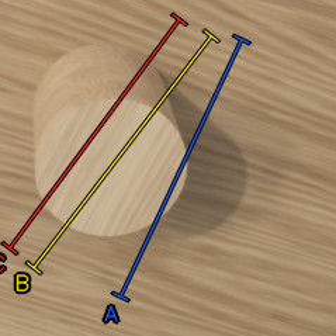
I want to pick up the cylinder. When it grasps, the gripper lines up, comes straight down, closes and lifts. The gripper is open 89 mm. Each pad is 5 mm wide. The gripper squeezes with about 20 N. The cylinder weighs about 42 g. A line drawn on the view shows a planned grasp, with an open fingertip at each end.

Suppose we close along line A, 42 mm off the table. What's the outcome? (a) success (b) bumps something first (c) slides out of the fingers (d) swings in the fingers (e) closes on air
c
